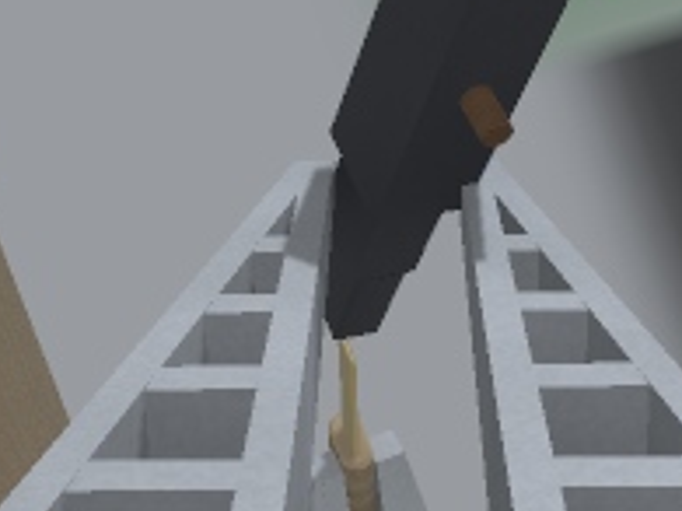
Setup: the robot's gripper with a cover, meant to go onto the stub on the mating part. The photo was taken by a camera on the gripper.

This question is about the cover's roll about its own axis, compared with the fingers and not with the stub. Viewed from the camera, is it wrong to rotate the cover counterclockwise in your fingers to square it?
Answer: Yes
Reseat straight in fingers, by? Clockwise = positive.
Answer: +23°
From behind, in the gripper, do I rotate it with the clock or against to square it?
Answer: with
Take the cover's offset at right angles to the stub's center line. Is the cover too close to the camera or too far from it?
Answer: Too close
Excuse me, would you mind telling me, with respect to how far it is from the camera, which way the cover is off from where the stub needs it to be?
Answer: Too near the camera
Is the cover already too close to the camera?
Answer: Yes
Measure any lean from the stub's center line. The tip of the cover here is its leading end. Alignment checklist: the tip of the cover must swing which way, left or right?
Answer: right
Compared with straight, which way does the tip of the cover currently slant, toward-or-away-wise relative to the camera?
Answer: Away from the camera
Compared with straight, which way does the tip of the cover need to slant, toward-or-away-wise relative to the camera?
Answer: Toward the camera
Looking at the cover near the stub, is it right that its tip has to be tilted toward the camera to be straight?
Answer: Yes
